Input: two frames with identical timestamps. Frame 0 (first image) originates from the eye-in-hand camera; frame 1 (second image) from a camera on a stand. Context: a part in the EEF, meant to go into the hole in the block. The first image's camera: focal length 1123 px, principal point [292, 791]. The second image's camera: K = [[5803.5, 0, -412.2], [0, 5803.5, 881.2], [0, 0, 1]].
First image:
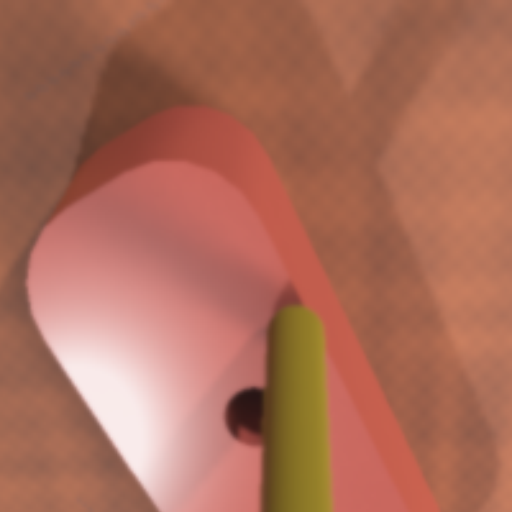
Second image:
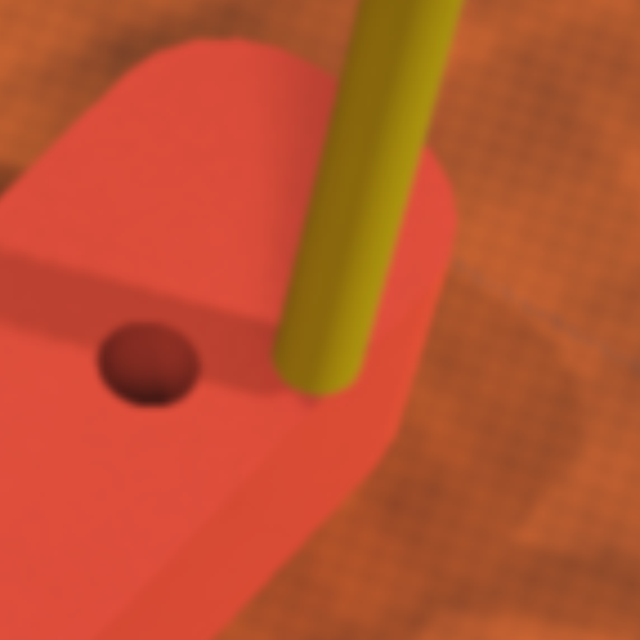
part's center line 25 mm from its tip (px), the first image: [295, 484]
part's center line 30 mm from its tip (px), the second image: [400, 40]
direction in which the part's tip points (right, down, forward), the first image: [0.00, -0.71, 0.71]
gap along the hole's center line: 2 mm
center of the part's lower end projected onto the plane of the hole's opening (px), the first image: [295, 327]
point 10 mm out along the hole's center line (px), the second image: [173, 260]
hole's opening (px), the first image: [255, 417]

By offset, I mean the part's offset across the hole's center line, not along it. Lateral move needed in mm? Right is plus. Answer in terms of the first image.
-3 mm
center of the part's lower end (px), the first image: [295, 334]
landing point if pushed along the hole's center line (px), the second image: [311, 373]

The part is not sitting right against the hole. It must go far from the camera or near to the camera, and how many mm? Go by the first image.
Far from the camera, by 9 mm.

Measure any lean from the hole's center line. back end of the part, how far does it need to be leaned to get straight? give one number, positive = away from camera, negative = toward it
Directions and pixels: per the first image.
-2°

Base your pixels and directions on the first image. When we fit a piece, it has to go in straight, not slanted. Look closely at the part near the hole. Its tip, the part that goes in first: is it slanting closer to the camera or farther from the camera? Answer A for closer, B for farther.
A
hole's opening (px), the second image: [148, 364]

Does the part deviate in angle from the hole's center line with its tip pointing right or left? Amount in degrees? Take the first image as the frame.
left, 2°

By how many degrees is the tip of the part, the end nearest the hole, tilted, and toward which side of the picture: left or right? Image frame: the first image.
2° to the left
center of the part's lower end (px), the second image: [316, 356]
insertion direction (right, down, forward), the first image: [0.03, -0.68, 0.73]
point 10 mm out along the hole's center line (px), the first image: [249, 469]
